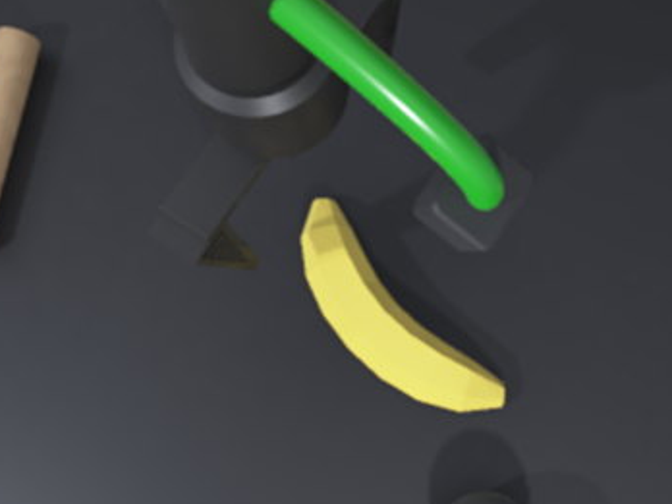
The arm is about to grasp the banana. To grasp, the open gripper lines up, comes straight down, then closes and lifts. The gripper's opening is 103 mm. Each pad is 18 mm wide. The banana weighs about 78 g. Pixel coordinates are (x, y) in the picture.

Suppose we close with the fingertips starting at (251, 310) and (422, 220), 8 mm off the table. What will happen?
It's held firmly, and lifts cleanly.
